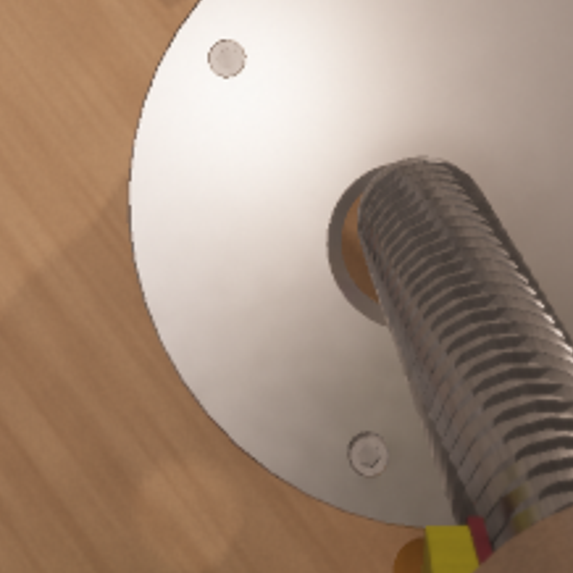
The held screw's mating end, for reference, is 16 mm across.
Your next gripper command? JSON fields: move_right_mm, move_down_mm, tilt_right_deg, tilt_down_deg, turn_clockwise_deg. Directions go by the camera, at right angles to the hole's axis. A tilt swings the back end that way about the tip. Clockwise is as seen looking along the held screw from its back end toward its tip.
{"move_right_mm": 0.0, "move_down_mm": 4.7, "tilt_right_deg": -3, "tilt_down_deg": -17, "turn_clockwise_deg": 0}
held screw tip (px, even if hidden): (420, 217)
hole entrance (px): (408, 245)
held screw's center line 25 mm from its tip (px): (464, 311)
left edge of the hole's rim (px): (342, 245)
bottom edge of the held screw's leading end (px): (419, 276)
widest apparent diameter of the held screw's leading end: 121 px
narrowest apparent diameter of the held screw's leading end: 116 px
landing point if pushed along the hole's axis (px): (407, 207)
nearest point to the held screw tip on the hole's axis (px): (421, 258)
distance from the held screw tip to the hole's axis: 5 mm
